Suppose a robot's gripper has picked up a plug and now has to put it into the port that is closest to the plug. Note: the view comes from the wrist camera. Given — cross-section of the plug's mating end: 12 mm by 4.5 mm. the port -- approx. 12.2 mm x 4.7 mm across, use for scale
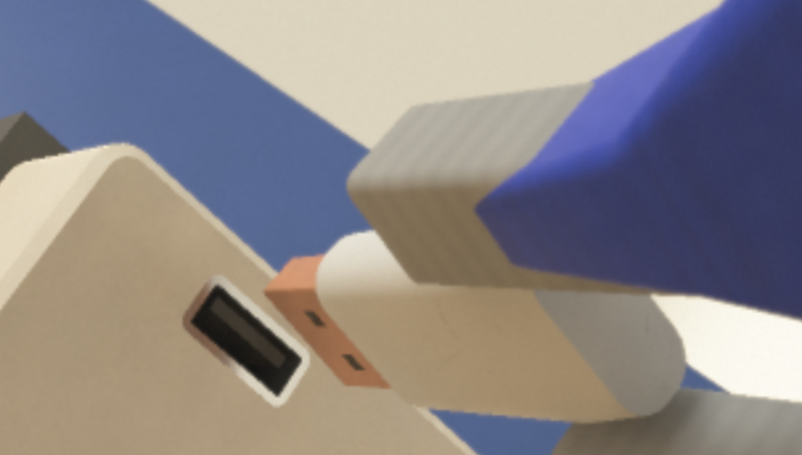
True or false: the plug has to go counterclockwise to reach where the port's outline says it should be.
True.
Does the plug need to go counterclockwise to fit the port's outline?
Yes
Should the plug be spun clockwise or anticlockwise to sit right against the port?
anticlockwise
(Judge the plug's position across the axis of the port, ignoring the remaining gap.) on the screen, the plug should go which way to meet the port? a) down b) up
a
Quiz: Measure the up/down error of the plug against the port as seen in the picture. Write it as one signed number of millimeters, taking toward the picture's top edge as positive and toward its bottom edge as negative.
+2.2 mm
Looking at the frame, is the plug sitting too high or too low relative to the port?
Too high
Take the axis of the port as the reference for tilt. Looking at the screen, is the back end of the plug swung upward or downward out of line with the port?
upward
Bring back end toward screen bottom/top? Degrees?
Toward screen bottom, 2°
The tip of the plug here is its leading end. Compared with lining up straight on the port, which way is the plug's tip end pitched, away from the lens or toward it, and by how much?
Away from the lens, 4°
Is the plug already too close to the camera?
No
